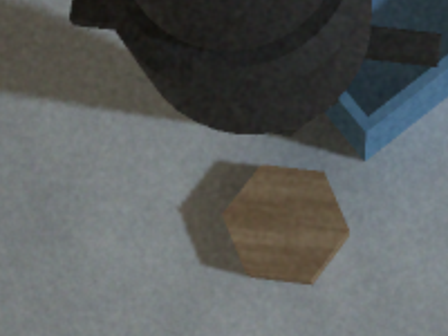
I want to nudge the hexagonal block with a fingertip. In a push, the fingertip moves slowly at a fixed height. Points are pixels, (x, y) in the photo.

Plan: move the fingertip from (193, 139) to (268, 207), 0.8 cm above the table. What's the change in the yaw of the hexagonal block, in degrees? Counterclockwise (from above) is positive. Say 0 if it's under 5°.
0
